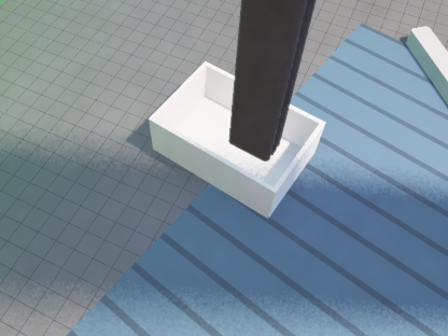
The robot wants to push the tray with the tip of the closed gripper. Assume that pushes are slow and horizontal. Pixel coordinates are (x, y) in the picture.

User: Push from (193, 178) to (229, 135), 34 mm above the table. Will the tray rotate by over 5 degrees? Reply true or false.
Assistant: false
